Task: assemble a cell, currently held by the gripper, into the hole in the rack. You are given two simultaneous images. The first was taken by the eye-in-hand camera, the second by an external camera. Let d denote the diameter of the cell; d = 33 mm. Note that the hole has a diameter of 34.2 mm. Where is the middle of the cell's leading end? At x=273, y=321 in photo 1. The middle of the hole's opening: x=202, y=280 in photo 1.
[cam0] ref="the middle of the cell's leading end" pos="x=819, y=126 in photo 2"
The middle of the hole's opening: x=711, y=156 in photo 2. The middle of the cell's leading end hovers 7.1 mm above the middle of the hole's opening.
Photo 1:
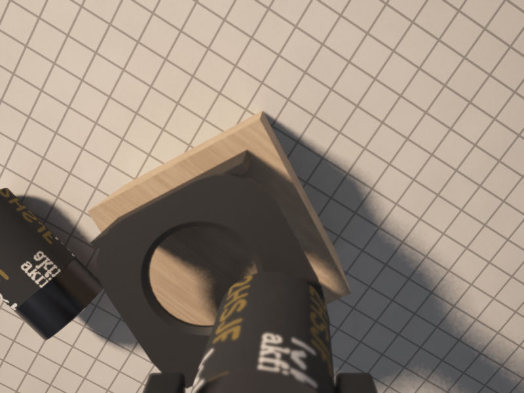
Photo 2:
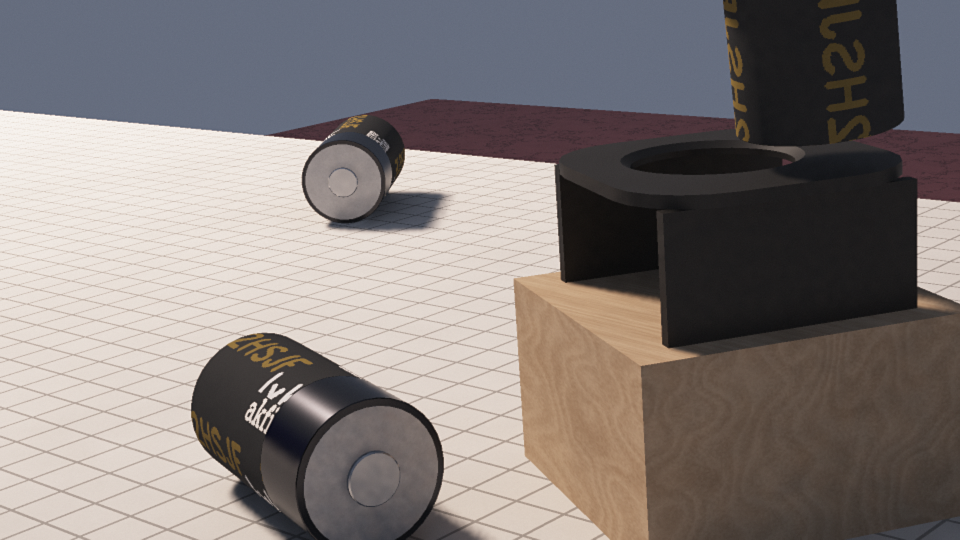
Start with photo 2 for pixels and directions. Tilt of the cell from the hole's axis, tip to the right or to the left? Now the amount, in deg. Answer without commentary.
right, 4°
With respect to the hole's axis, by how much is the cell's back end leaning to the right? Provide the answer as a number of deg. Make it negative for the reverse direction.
-4
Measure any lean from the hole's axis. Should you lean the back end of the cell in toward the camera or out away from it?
away
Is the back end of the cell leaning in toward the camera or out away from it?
toward
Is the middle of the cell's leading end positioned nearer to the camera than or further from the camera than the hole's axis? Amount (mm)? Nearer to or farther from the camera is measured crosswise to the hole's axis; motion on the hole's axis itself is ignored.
nearer, 10.1 mm
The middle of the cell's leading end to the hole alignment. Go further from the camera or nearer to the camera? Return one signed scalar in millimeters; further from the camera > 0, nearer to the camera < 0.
+10.1
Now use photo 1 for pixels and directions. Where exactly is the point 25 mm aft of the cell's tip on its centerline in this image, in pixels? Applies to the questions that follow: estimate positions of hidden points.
x=266, y=378
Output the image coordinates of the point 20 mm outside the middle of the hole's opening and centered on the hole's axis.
x=190, y=312
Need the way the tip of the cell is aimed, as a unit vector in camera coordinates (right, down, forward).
[0.09, -0.30, 0.95]
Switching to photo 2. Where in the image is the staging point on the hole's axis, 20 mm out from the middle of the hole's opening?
x=708, y=60
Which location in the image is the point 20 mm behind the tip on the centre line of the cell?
x=811, y=27
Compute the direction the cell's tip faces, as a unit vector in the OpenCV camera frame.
[0.14, 0.95, 0.28]
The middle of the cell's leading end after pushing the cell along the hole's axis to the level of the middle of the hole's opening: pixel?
x=820, y=161
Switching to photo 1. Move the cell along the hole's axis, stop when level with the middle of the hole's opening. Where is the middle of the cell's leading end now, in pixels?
x=273, y=309
